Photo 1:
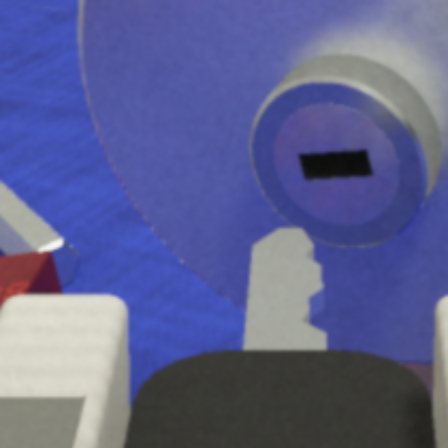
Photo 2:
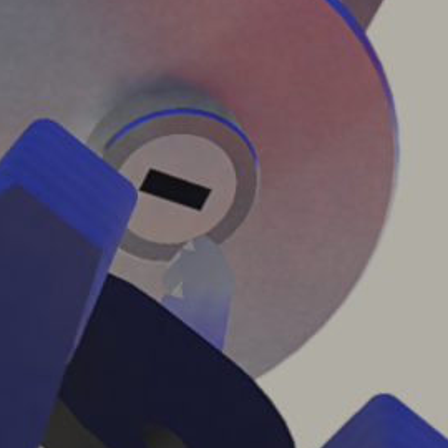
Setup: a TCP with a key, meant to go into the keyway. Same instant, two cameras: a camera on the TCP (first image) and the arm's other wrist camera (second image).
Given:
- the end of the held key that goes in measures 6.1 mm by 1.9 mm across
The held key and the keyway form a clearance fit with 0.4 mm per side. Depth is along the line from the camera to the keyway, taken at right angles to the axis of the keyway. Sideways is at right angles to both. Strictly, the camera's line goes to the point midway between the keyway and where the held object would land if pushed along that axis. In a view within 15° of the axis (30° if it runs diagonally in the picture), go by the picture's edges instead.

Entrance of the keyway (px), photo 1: [335, 164]
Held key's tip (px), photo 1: [290, 238]
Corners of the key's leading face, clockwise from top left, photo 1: [279, 227], [301, 227], [301, 248], [279, 248]
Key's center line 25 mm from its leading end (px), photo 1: [282, 415]
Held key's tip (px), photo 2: [204, 247]
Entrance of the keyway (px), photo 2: [175, 189]
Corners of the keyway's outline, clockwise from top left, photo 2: [149, 167], [212, 189], [200, 211], [137, 190]
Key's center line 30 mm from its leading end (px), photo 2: [164, 417]
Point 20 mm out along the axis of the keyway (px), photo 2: [221, 303]
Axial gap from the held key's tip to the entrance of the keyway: 11.8 mm
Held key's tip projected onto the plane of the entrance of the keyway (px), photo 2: [178, 184]
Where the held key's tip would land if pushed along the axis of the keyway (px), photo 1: [337, 170]
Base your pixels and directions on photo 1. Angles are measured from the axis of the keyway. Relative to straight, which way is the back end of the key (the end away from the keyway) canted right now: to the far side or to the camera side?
Camera side
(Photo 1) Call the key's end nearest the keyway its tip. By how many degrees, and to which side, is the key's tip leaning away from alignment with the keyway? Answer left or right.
15.0 degrees, left
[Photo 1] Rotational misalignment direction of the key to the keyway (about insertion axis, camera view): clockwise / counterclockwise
clockwise
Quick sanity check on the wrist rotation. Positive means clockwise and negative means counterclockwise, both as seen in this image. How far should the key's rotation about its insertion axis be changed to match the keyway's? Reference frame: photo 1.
-13.6°
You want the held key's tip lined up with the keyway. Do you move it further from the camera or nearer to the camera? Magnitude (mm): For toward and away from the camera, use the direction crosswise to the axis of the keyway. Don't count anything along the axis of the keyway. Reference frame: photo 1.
Nearer, 0.4 mm
